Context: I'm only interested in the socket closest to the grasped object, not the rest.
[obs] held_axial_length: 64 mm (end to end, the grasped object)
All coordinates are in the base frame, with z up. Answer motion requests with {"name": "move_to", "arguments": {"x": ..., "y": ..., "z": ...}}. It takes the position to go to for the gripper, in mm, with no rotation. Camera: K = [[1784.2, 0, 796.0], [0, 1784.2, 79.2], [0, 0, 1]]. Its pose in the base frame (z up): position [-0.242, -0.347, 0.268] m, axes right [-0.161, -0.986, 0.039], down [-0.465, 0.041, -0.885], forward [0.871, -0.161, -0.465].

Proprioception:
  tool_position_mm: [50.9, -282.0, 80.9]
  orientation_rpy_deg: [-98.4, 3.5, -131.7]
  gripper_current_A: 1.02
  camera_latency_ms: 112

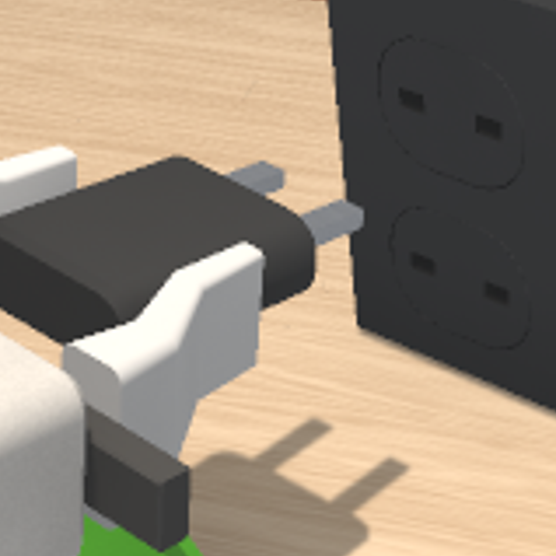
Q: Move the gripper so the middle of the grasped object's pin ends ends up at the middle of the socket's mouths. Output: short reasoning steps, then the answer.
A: Now at [50.9, -282.0, 80.9]
Move by [32.3, -26.9, -0.9]
x: 50.9 + 32.3 = 83.2
y: -282.0 - 26.9 = -308.9
z: 80.9 - 0.9 = 80.0
Answer: {"name": "move_to", "arguments": {"x": 83.2, "y": -308.9, "z": 80.0}}
